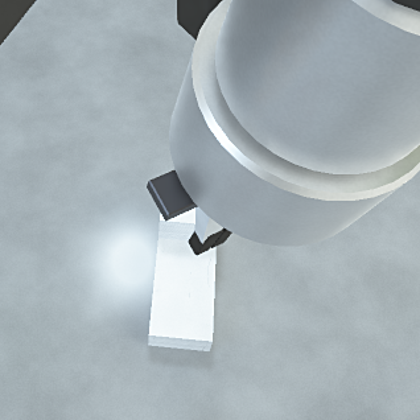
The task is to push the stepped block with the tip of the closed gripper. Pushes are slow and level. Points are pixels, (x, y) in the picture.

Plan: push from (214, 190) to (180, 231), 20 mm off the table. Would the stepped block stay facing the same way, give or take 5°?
No
